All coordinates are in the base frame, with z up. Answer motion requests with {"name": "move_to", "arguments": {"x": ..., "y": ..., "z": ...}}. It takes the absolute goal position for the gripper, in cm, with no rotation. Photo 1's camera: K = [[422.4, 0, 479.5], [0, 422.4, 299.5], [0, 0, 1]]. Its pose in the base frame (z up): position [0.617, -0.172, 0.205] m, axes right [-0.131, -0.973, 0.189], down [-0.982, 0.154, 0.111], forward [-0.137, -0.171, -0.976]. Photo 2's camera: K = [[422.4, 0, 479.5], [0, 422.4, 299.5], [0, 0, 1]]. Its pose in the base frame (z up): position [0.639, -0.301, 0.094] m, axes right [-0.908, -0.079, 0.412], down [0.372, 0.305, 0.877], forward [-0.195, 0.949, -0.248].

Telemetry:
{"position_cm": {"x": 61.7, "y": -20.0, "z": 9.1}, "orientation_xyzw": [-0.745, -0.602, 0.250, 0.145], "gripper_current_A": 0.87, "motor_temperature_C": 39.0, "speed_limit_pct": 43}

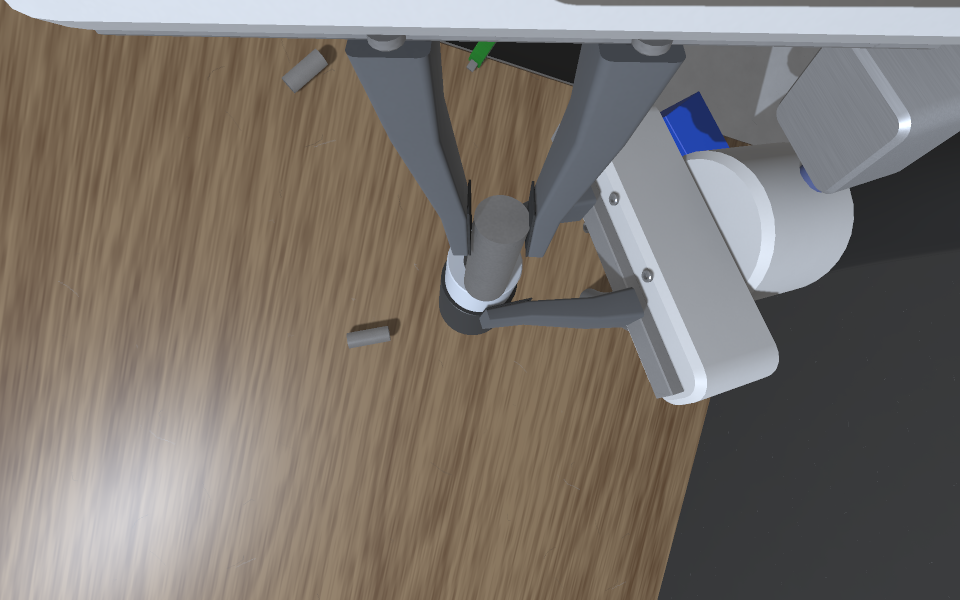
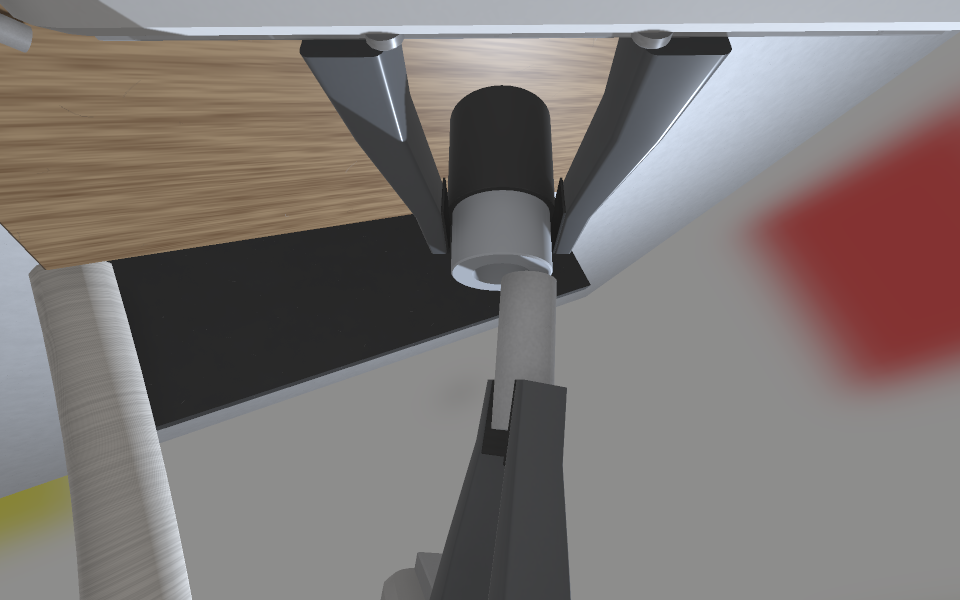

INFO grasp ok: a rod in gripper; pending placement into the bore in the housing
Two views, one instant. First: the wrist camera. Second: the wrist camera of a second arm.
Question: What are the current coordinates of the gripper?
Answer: {"x": 61.7, "y": -20.0, "z": 9.1}

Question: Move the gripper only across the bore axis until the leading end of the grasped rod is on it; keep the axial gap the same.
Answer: {"name": "move_to", "arguments": {"x": 62.4, "y": -20.2, "z": 8.8}}
